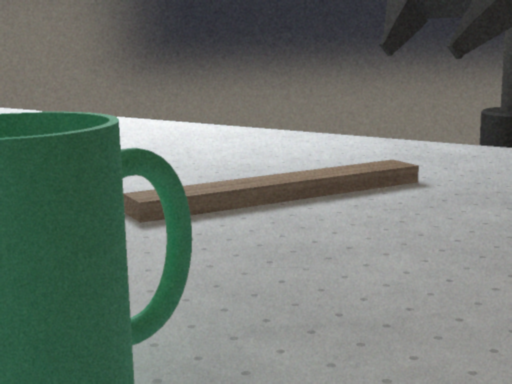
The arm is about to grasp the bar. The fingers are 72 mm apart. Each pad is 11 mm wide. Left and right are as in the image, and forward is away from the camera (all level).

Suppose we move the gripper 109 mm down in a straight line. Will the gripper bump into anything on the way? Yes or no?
Yes
